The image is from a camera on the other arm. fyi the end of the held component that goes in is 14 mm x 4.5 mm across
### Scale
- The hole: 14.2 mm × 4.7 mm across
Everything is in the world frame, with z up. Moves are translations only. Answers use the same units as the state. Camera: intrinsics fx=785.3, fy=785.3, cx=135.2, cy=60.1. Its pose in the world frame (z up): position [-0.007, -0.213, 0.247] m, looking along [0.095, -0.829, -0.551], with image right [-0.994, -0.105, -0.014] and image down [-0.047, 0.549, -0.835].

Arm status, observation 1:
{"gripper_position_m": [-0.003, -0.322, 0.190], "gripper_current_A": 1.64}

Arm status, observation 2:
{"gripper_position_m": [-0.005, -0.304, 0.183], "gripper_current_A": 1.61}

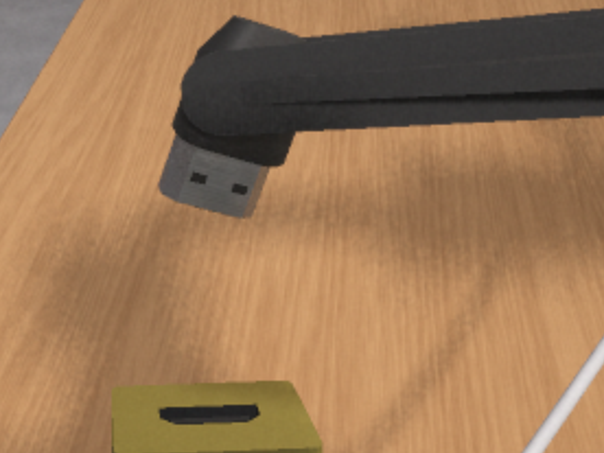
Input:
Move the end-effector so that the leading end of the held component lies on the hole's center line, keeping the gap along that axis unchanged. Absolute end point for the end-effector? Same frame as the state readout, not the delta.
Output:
[-0.006, -0.301, 0.185]
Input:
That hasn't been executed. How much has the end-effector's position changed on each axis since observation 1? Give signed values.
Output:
[-0.002, 0.018, -0.007]
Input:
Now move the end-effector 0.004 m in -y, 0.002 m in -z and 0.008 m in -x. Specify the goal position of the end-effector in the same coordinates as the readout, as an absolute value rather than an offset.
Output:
[-0.013, -0.308, 0.181]
